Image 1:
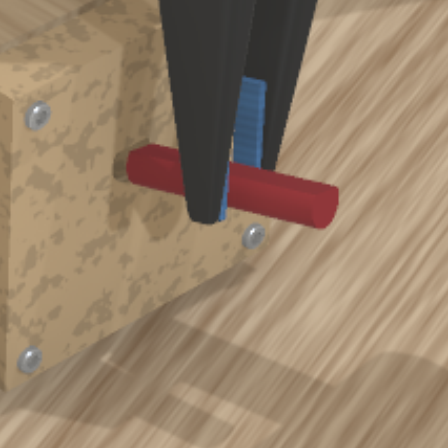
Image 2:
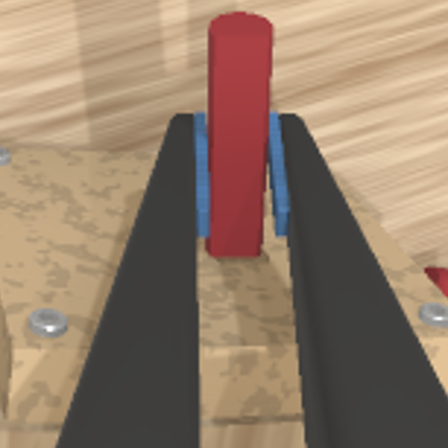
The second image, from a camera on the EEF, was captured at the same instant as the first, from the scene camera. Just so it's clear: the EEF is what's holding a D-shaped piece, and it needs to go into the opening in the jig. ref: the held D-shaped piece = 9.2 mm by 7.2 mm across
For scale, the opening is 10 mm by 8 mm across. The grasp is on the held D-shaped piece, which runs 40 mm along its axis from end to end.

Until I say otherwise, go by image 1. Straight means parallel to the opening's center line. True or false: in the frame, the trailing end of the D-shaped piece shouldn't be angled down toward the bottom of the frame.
False
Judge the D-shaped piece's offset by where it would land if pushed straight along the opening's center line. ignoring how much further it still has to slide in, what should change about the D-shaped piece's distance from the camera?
make it closer
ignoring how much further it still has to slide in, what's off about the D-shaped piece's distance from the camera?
it's too far
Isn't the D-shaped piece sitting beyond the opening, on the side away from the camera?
Yes
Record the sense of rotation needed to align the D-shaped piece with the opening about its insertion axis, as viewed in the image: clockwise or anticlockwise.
anticlockwise
